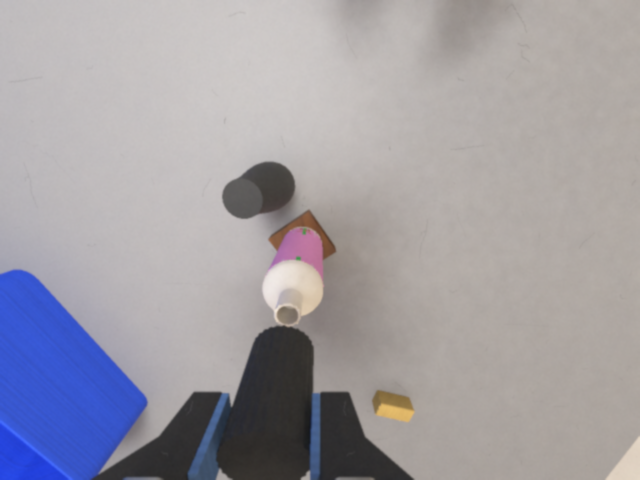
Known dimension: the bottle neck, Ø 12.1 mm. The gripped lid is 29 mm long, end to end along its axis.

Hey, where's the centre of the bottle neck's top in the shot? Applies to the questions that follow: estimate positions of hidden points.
x=287, y=315
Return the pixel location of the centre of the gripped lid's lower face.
x=283, y=349
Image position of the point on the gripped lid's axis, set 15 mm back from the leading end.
x=275, y=396
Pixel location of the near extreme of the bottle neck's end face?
x=289, y=303
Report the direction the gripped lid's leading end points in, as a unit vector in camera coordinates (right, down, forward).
[-0.01, -0.36, 0.93]
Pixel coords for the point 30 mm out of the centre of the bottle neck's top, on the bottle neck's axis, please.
x=275, y=371
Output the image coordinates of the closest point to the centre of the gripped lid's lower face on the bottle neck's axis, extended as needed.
x=275, y=372
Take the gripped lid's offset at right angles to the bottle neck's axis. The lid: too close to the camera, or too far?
Too close
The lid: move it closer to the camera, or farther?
Farther
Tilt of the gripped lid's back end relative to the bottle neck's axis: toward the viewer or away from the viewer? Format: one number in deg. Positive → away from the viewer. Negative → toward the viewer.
+3
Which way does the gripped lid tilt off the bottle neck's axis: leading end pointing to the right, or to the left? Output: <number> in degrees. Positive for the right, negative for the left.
-1
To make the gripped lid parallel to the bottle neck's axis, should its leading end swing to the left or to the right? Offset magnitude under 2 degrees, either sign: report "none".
none
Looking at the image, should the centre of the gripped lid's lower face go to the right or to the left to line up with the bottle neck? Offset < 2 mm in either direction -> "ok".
ok
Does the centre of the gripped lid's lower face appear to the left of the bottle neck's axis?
no
